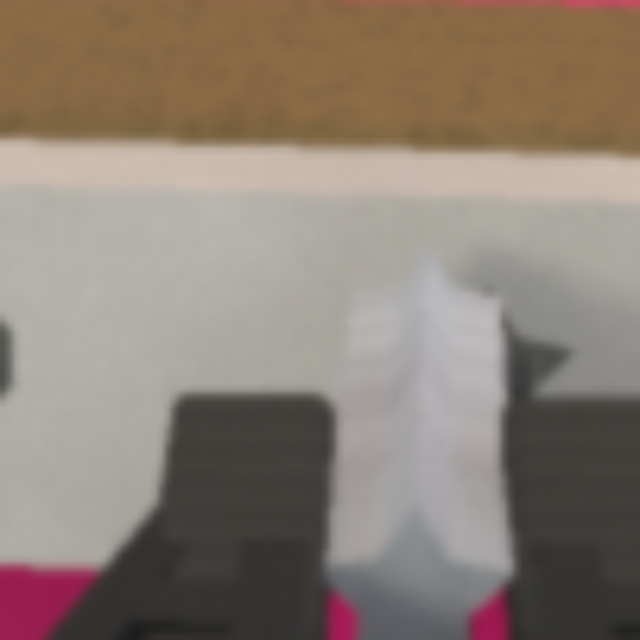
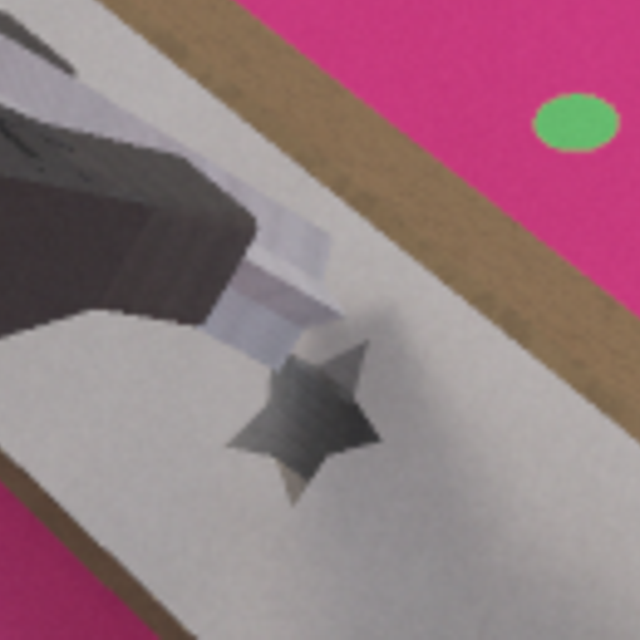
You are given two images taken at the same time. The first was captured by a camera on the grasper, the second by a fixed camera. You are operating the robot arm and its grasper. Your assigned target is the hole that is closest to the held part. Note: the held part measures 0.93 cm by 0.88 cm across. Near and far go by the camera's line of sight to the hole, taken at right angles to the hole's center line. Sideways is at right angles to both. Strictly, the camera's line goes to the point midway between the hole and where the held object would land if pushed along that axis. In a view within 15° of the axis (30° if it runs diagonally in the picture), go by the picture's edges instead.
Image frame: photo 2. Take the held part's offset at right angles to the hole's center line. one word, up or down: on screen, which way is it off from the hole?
up

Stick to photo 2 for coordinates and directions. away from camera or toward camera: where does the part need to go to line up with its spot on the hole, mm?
toward camera, 4 mm

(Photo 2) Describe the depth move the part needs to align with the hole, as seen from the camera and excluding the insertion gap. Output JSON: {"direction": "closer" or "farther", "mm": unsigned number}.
{"direction": "closer", "mm": 4}

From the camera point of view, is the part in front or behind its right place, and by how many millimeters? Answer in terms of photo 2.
Behind, 4 mm
